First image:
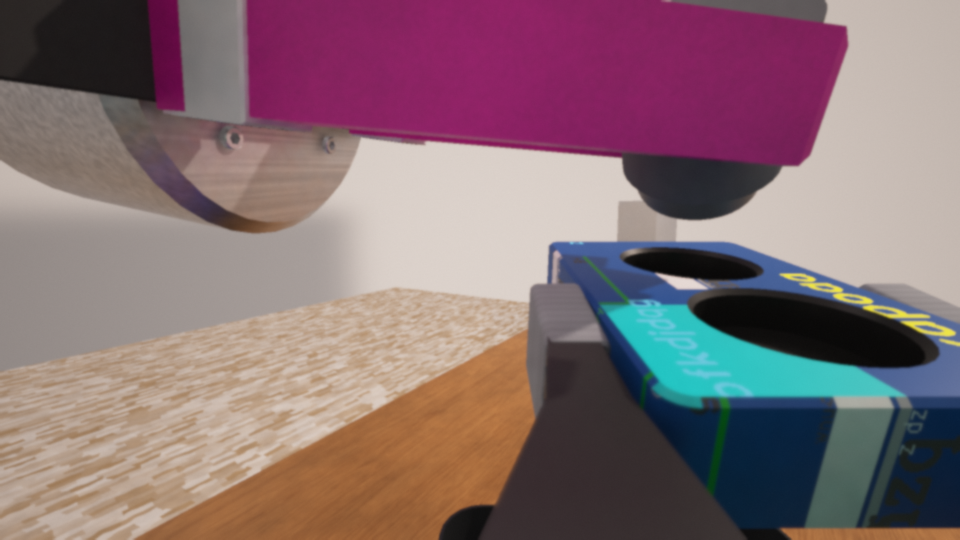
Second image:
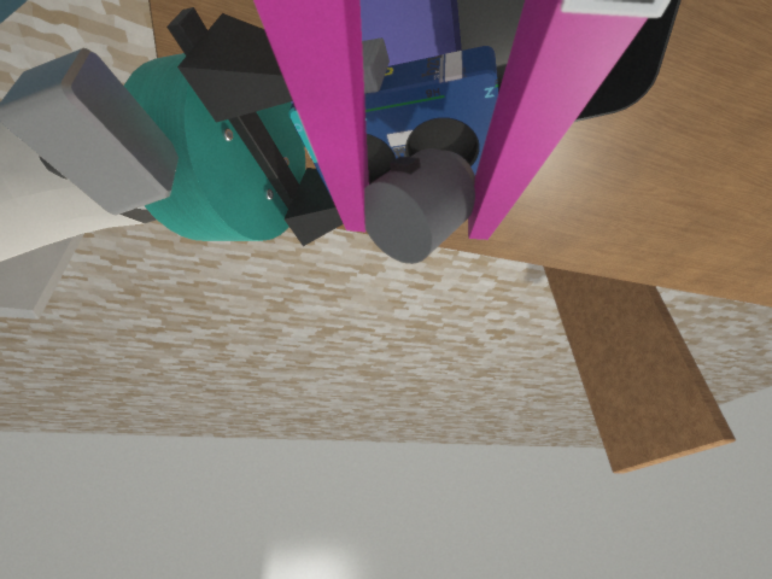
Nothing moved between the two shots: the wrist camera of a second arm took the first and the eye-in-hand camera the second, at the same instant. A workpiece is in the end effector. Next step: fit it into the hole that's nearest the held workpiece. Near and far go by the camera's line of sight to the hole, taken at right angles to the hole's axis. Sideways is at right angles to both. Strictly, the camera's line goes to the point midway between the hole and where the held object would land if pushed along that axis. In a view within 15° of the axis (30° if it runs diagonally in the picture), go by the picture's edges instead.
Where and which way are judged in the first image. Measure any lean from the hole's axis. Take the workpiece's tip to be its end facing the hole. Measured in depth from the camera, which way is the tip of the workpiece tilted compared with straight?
Away from the camera

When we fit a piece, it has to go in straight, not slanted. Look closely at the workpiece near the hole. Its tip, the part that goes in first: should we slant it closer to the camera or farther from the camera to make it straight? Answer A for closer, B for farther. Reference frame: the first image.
A

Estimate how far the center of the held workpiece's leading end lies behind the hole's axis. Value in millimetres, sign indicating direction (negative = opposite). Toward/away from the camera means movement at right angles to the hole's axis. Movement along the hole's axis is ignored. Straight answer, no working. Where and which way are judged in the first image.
3.2

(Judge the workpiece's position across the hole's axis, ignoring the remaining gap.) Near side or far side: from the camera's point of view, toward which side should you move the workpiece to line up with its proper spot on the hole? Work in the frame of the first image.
Near side
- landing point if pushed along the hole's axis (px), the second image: (450, 151)
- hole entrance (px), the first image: (686, 261)

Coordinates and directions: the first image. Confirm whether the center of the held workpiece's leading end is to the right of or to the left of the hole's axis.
left

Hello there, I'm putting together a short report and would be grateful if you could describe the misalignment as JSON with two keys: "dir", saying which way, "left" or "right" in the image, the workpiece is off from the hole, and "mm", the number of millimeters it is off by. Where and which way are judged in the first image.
{"dir": "left", "mm": 0.6}
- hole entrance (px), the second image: (441, 150)
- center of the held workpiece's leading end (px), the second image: (449, 180)
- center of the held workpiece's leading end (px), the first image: (694, 185)
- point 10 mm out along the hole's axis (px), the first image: (693, 217)
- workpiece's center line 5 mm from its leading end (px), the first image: (696, 167)
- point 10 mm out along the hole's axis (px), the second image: (441, 167)
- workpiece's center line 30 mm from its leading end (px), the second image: (400, 219)
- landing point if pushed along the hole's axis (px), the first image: (684, 257)
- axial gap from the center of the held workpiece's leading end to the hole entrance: 16.5 mm

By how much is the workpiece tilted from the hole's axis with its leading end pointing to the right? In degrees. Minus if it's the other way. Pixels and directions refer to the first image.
1

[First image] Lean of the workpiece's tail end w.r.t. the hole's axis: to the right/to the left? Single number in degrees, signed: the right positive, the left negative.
-1

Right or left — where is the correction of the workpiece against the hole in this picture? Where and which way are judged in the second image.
Left

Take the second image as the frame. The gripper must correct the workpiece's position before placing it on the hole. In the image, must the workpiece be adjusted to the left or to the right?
To the left
